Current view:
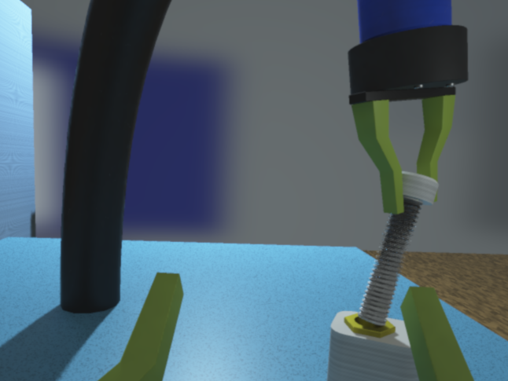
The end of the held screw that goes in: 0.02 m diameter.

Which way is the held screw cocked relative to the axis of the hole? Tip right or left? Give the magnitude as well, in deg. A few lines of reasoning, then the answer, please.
Tip at (371, 320)
50 mm back along its center line: (392, 251)
If it were straight, that would be at (377, 249)
The difference has a component of 15.4 px right
At about 1.56 px/mm, that's 15.4 / 1.56 = 9.9 mm
Its back end leans asin(9.9 / 50) = 11° that way, so its tip points left
Answer: 11° left

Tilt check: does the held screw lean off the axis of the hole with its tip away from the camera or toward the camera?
toward
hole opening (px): (369, 321)
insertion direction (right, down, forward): [-0.05, 0.99, 0.12]
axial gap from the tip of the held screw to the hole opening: 3.5 mm
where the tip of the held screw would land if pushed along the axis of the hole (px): (370, 324)
